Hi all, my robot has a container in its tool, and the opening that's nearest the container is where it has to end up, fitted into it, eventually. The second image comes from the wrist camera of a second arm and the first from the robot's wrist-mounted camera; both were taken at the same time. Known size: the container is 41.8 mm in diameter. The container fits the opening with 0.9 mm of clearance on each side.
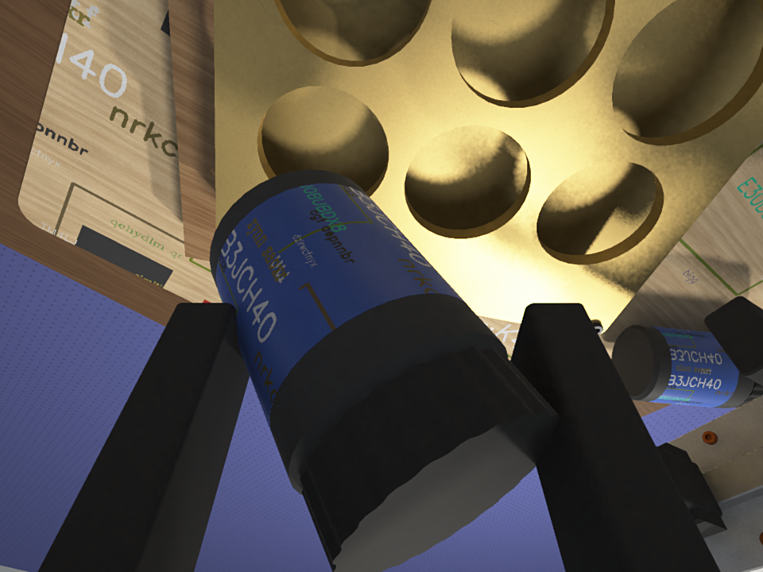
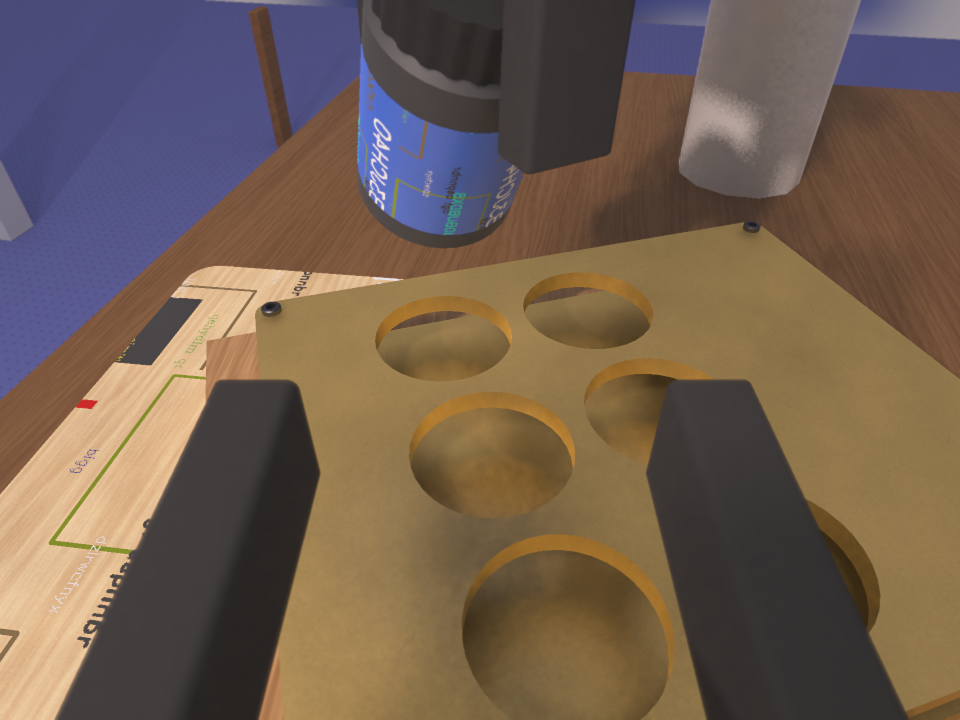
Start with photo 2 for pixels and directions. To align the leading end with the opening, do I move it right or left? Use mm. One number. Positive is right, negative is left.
+0.1
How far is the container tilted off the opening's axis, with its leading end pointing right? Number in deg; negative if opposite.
-9
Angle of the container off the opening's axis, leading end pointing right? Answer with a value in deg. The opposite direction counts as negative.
-9
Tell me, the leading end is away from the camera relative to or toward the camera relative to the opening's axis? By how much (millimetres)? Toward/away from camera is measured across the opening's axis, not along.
0.3 mm away
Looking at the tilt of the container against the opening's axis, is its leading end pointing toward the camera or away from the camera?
Away
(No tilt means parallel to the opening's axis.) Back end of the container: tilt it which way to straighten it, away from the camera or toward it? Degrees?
Away from the camera, 28°
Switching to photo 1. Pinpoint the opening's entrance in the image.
(323, 154)
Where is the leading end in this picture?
(296, 244)
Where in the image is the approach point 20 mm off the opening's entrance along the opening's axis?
(315, 183)
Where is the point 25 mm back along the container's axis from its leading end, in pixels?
(338, 311)
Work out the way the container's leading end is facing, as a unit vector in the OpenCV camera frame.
[-0.47, -0.62, 0.63]
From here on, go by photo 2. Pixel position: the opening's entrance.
(443, 335)
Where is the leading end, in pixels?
(436, 184)
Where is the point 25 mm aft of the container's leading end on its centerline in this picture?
(450, 119)
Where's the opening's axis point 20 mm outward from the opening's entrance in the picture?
(441, 283)
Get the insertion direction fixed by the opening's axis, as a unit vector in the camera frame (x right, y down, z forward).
[0.00, 0.76, 0.65]
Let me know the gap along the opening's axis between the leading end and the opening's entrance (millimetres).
51.4
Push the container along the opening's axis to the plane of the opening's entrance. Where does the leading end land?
(443, 334)
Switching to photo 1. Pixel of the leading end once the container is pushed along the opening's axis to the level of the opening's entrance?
(322, 154)
